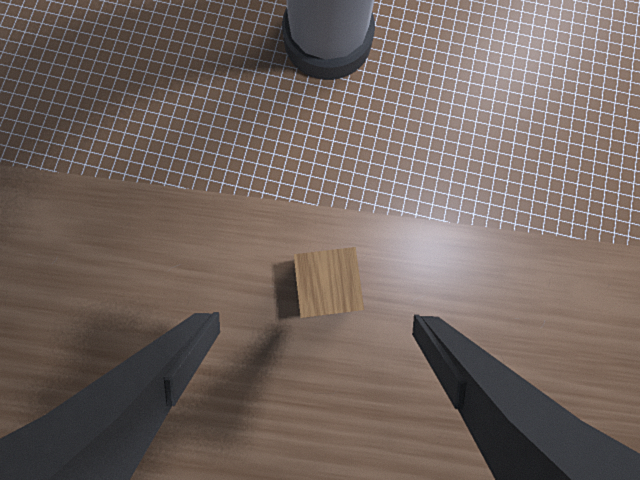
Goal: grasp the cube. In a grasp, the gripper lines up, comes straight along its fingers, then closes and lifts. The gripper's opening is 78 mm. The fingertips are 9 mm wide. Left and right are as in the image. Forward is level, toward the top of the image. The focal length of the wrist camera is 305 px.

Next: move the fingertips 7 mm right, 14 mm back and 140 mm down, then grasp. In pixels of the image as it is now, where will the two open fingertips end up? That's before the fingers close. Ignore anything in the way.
(279, 317) and (371, 318)

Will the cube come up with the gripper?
No.

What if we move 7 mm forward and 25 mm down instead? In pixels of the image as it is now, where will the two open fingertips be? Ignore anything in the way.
(236, 300) and (396, 302)

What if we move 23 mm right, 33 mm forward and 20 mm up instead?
(270, 233) and (489, 236)

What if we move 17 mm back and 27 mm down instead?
(236, 350) and (397, 352)

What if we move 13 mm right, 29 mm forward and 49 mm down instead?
(270, 259) and (406, 261)

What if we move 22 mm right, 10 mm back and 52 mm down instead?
(287, 327) and (423, 329)

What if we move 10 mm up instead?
(211, 325) and (421, 328)

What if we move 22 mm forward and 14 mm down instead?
(232, 268) and (401, 270)

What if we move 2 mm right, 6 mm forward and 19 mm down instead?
(236, 303) and (403, 305)
